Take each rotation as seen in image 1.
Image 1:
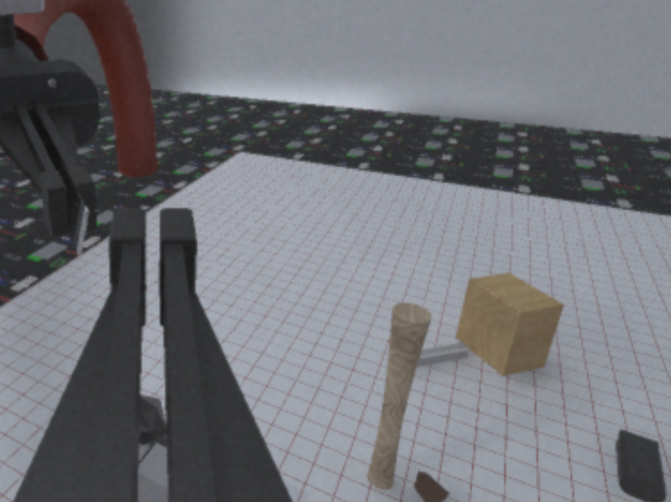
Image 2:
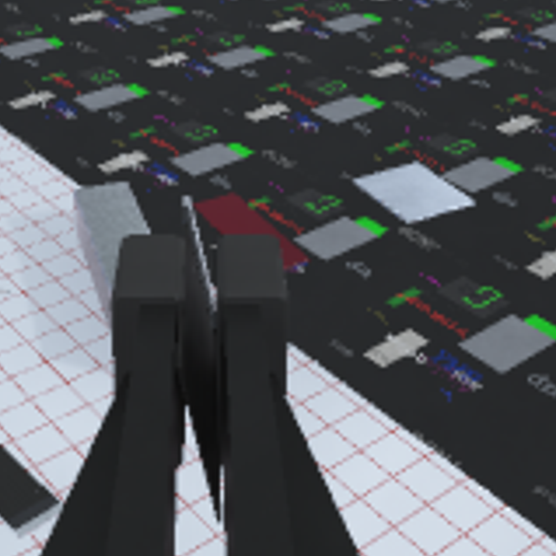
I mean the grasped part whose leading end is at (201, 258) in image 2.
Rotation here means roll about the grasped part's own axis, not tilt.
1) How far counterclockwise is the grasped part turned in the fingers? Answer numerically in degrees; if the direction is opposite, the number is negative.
-12
